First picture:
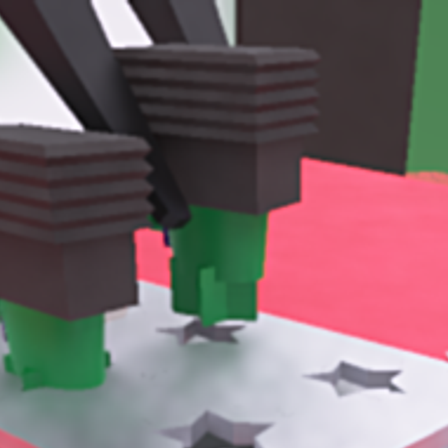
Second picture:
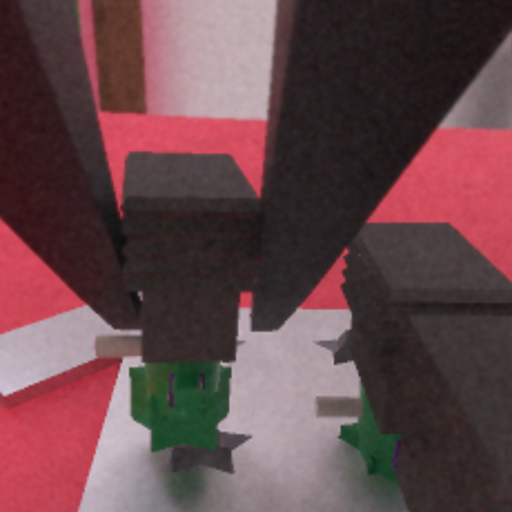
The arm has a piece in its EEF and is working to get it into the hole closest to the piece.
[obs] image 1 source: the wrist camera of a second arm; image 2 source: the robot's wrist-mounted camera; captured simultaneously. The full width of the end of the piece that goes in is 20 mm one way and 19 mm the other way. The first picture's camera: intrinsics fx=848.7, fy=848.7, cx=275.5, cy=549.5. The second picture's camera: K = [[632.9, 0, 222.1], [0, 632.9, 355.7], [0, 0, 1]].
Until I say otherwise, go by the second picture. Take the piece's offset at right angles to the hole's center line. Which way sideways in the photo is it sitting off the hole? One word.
left
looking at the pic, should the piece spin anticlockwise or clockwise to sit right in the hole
clockwise
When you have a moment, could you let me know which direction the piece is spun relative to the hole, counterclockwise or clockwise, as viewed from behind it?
Counterclockwise
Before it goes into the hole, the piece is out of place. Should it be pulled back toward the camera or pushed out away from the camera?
Pulled back
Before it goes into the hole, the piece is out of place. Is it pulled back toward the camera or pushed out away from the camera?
Pushed out
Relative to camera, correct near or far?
Near
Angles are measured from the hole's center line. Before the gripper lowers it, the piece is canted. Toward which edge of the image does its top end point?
Right
